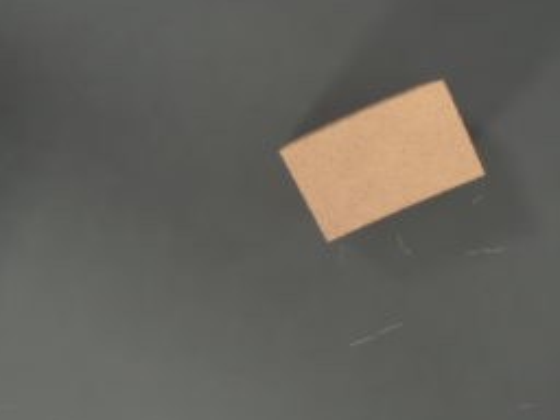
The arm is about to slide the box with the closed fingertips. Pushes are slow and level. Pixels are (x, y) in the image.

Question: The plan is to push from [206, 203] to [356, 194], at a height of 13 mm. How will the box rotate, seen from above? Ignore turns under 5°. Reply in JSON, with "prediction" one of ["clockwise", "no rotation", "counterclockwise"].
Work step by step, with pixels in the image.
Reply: In the image, it goes mostly right.
The center of mass is at [376, 156].
The push's line passes below the center of mass.
Pushing right, below the center of mass, turns it counterclockwise.
Answer: {"prediction": "counterclockwise"}
